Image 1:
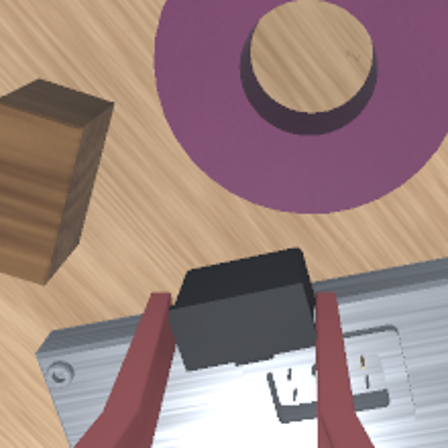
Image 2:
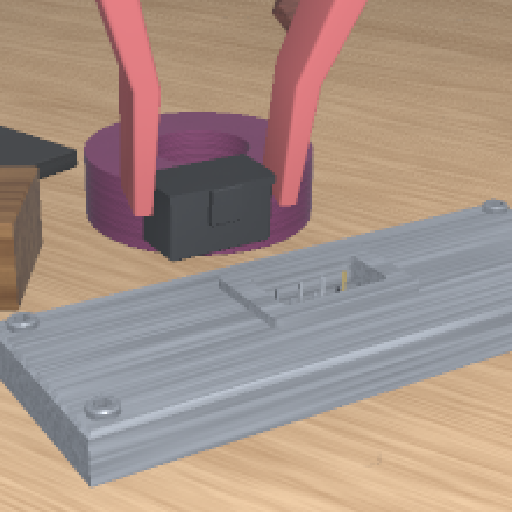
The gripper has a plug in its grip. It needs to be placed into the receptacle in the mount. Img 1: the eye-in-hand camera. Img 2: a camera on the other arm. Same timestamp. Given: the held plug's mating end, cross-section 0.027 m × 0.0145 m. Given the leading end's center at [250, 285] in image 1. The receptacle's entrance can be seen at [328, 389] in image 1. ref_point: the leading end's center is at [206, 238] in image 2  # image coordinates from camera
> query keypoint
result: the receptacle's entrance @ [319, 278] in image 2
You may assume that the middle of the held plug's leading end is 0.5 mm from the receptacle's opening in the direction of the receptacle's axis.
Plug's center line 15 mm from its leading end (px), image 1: [243, 324]
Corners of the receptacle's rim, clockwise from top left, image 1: [264, 372], [379, 352], [391, 406], [279, 424]
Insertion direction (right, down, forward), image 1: [0.04, -0.27, 0.96]
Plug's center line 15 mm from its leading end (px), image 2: [208, 179]
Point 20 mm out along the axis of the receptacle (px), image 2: [322, 194]
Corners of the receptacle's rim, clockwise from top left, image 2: [248, 279], [350, 254], [389, 278], [285, 306]
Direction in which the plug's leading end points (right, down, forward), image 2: [-0.05, 0.90, 0.44]
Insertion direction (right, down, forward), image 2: [-0.02, 0.91, 0.41]
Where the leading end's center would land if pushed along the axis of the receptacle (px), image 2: [206, 240]
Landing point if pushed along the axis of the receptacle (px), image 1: [251, 284]
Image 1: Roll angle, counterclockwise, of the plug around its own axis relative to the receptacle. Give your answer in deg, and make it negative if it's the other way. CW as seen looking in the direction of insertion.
1
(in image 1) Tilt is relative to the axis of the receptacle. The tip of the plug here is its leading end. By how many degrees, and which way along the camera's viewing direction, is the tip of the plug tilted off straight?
2° toward the camera
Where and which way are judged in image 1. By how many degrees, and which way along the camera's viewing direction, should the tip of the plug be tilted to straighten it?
2° away from the camera
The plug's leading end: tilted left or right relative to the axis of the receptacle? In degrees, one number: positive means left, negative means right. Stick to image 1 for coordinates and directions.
1
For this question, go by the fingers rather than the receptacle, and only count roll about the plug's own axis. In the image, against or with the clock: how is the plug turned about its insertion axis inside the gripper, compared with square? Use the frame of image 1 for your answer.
against the clock
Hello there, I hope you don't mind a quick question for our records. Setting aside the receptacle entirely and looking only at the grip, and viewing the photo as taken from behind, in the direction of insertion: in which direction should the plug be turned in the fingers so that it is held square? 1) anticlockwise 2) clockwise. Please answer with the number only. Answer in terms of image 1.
2
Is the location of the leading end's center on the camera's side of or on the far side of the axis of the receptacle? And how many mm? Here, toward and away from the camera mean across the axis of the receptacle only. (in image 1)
Camera's side, 25 mm
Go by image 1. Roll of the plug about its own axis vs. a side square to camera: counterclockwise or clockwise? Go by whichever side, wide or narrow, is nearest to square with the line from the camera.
Counterclockwise
